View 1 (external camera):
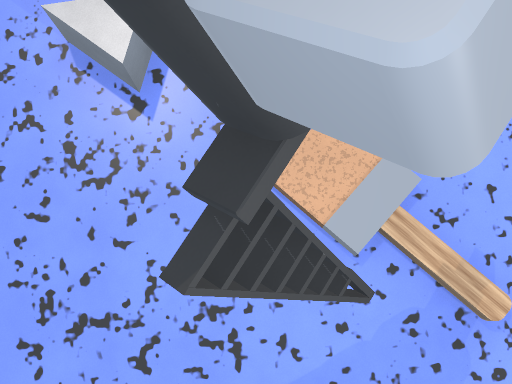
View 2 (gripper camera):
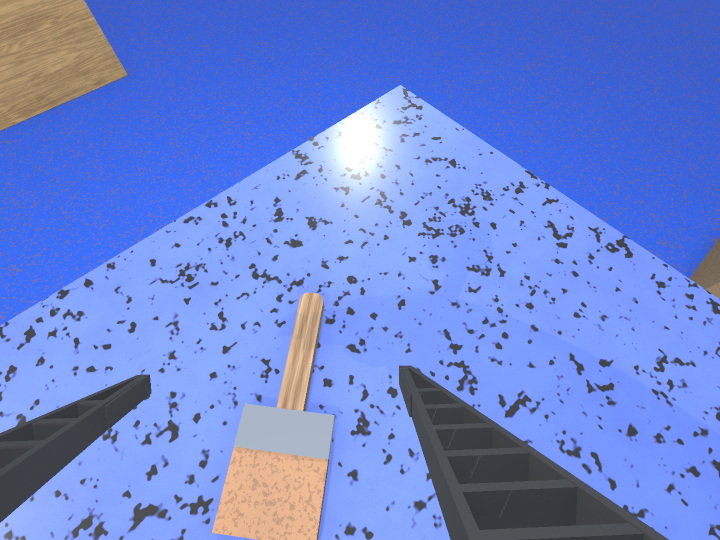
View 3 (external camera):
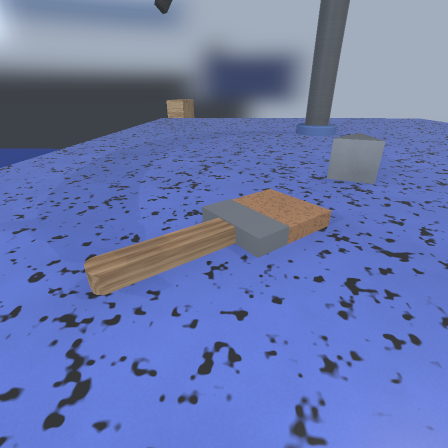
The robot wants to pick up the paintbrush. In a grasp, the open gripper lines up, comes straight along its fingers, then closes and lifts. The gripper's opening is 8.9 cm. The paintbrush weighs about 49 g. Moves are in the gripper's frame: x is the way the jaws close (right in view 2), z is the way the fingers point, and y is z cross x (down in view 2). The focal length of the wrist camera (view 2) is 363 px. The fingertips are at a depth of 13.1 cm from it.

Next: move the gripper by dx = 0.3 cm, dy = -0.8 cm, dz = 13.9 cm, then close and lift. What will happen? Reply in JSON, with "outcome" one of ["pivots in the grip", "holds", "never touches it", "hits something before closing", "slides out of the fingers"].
{"outcome": "never touches it"}

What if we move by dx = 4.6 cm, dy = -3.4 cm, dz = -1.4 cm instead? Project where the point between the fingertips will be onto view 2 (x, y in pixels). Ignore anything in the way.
(408, 288)

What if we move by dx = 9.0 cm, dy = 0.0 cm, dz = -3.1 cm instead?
(574, 412)
